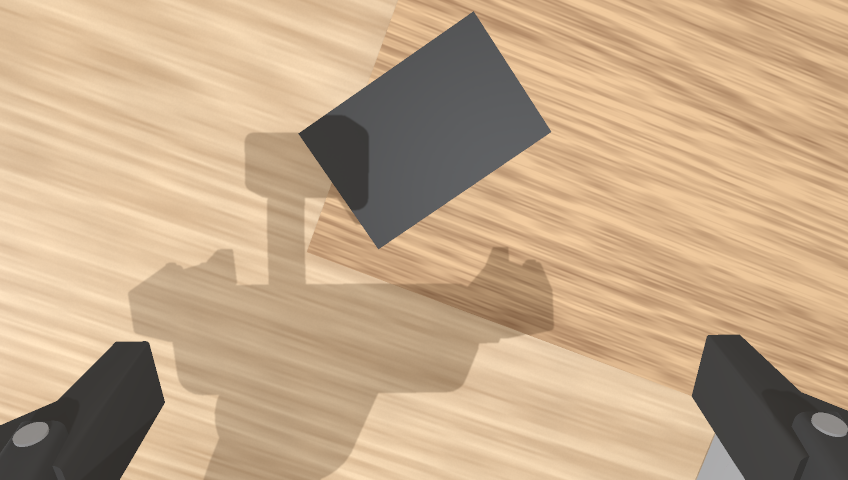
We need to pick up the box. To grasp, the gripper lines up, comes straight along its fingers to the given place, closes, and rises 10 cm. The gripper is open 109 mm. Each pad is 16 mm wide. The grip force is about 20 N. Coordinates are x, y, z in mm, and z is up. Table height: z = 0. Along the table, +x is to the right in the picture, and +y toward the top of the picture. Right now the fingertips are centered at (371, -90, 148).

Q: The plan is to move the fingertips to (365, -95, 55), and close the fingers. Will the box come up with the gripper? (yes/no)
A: no

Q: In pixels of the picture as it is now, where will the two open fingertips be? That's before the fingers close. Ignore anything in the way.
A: (258, 299) and (557, 296)
